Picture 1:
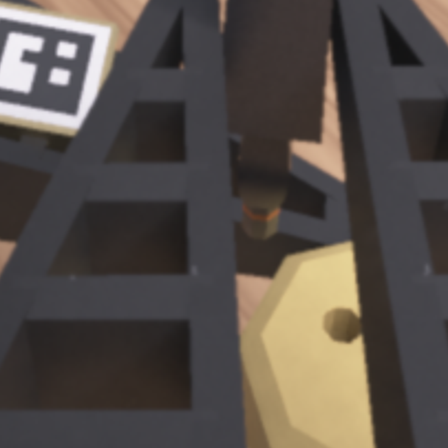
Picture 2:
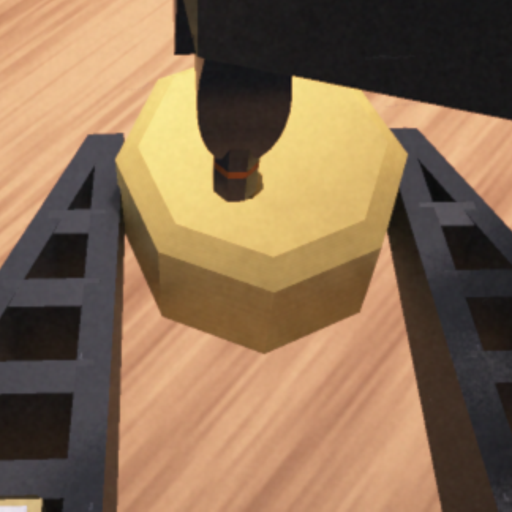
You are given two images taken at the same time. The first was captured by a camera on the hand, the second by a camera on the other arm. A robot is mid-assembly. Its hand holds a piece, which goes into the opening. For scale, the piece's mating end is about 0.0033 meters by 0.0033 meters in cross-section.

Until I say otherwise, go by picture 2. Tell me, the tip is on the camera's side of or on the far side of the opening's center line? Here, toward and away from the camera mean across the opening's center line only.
Camera's side
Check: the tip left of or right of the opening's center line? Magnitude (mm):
0.7 mm left
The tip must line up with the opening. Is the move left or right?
Right
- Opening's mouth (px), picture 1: [342, 324]
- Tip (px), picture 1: [259, 223]
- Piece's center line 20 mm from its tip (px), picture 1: [270, 94]
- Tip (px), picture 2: [234, 184]
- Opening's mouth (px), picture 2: [242, 182]
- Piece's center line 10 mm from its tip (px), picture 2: [240, 103]
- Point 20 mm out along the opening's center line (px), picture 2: [254, 40]
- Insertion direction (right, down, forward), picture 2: [0.00, 0.64, 0.76]
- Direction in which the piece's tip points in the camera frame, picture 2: [0.00, 0.65, 0.76]
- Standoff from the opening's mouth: 13.6 mm
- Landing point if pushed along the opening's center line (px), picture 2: [228, 268]
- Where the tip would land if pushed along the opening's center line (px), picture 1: [254, 296]
